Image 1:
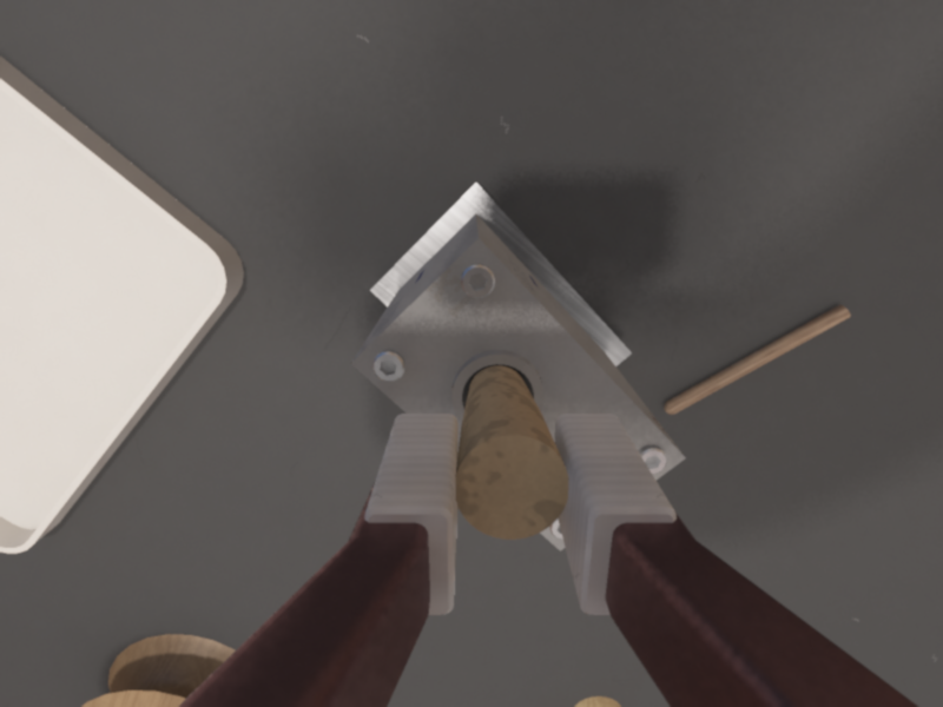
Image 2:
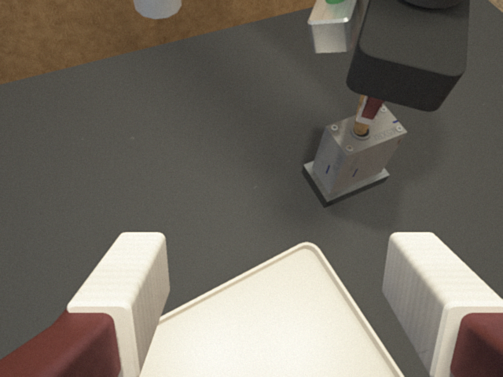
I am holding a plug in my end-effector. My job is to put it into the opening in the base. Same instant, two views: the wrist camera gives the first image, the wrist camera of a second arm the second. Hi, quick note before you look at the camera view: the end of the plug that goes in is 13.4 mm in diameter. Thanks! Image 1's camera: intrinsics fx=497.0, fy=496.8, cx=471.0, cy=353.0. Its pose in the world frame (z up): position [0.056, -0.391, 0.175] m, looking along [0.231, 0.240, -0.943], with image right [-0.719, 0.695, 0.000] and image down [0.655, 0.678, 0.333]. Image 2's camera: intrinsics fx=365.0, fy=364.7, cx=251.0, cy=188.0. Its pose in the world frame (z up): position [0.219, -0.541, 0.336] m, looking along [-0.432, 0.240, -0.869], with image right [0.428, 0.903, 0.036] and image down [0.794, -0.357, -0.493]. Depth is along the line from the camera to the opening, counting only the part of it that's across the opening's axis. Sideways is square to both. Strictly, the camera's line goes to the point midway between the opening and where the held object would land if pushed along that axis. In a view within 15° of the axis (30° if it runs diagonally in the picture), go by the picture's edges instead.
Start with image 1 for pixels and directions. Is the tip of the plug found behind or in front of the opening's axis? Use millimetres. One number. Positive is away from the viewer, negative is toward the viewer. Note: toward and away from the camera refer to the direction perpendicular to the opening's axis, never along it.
-1
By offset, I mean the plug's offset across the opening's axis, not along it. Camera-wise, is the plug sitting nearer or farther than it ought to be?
nearer
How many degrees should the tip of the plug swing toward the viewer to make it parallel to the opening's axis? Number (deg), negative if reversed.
5.7
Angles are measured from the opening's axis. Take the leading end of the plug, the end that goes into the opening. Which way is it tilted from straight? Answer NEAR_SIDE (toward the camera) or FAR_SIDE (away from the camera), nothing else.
FAR_SIDE
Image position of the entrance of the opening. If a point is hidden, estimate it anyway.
(498,398)
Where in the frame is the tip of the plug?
(497,393)
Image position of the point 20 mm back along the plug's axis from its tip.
(503,433)
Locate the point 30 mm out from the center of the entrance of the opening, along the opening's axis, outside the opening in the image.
(508,486)
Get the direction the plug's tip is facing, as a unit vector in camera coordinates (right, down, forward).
[0.00, -0.24, 0.97]
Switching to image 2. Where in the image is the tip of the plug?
(360,129)
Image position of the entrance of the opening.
(361,130)
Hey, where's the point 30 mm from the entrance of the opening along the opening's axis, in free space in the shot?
(372,107)
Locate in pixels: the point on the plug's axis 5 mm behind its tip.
(361,126)
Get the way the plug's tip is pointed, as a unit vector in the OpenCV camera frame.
[0.06, 0.52, 0.85]
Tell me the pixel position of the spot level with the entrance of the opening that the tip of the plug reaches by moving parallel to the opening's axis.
(359,130)
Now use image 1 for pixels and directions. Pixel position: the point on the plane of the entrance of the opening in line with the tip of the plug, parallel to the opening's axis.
(497,391)
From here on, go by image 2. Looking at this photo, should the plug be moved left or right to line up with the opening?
It should be moved right.
